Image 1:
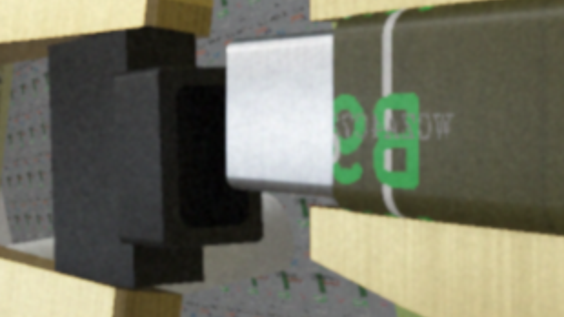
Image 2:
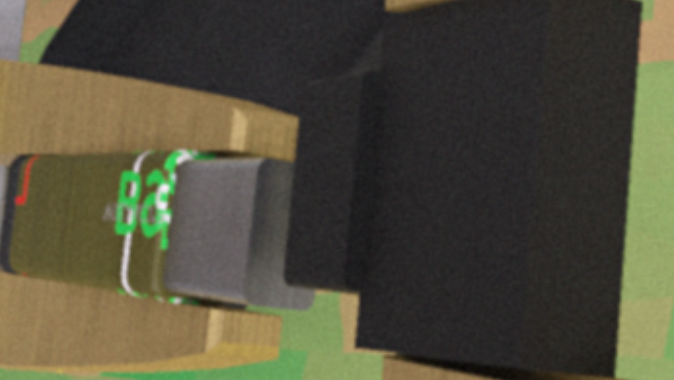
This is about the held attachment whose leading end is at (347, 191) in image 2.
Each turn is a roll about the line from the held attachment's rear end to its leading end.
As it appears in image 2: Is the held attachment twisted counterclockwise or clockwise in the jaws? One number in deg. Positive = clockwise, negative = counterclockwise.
8
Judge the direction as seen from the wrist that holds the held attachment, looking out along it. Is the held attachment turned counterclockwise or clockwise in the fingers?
Clockwise
